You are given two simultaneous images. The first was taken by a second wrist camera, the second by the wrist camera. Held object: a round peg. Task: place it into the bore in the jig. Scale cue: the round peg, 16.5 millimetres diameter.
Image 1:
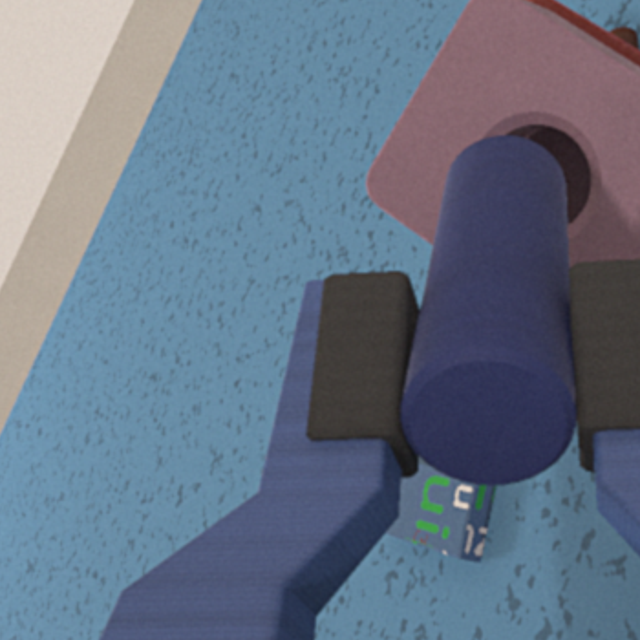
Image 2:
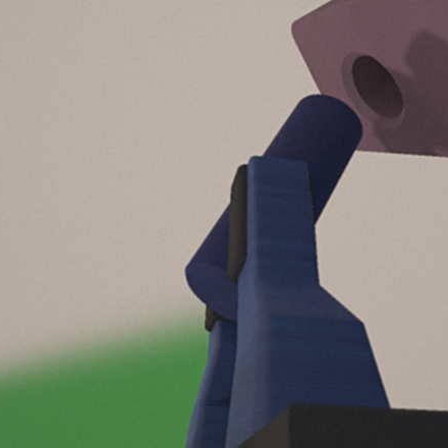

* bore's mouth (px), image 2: (371, 91)
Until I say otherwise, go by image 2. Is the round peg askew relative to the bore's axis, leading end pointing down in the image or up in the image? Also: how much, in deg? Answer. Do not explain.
up, 18°
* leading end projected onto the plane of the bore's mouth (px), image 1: (528, 181)
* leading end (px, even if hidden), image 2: (329, 120)
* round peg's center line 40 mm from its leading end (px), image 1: (492, 366)
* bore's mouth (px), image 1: (533, 180)
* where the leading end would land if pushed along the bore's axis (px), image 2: (370, 93)
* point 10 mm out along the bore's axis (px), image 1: (516, 184)
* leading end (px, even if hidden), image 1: (505, 187)
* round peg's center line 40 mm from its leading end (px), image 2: (246, 257)
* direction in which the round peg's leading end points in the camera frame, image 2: [0.46, -0.65, 0.60]
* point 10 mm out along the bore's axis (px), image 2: (339, 112)
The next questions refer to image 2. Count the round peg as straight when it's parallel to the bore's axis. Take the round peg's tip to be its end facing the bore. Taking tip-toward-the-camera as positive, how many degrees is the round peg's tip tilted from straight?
-19 degrees
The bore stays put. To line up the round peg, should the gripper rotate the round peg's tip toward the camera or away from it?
Rotate the tip 19° toward the camera.
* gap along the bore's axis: 12.8 mm
